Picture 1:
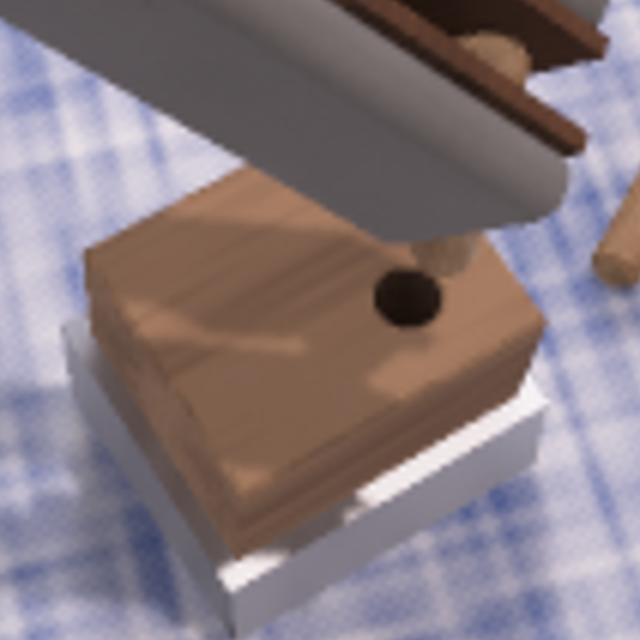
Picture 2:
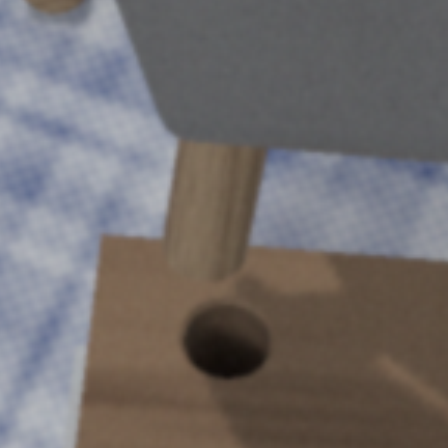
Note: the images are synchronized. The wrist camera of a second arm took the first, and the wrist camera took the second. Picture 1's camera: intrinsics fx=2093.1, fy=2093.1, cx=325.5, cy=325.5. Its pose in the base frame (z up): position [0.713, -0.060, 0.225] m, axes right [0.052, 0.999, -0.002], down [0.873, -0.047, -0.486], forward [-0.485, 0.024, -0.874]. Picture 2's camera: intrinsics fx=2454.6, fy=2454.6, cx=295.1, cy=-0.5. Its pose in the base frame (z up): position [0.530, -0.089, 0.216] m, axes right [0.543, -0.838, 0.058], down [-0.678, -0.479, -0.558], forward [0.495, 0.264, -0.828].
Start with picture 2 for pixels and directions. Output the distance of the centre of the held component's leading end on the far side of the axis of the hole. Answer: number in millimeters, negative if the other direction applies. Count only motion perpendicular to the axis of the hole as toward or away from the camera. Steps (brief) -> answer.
Picture 2: tip at (203, 254), hole at (227, 338)
Picture 1: tip at (443, 248), hole at (408, 296)
Let g be the gap along the axis, d the offset away from picture 2's camera, and s the offset to the right in picture 2
s ≈ -2.4 mm
In picture 2 it looks 6.3 mm out along the axis: 0.54 g + 0.84 d + 0.01 s = 6.3
In picture 1 it looks 5.4 mm out along the axis: 0.42 g - 0.63 d - 0.65 s = 5.4
Solving: g = 10.4 mm, d = 0.8 mm
Answer: 0.8
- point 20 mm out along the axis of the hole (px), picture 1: (428, 209)
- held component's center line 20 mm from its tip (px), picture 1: (462, 170)
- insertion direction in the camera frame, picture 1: [-0.06, 0.40, 0.92]
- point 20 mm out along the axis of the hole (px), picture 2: (239, 190)
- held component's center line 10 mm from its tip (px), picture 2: (218, 171)
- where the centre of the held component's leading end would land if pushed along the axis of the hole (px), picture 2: (198, 327)
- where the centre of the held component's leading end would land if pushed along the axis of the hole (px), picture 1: (431, 291)
